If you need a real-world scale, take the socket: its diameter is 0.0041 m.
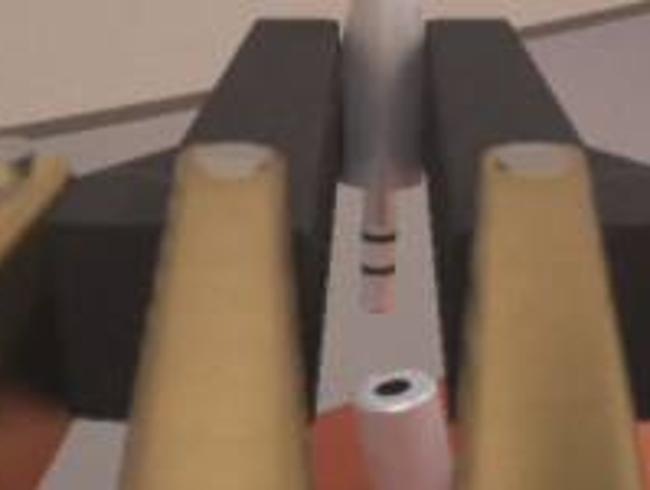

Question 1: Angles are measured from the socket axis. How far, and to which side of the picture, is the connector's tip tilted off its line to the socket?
12° to the left
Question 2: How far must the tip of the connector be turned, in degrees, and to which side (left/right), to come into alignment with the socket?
12 degrees, right
